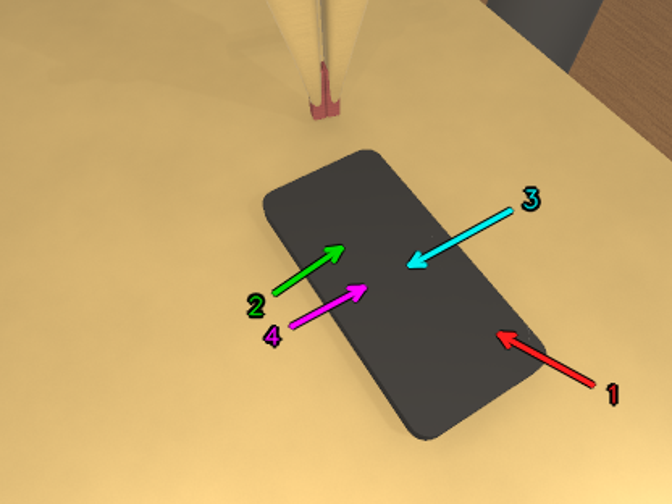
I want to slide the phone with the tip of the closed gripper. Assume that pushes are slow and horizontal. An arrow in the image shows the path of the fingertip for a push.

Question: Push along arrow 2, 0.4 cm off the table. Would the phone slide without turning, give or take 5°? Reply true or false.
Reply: false
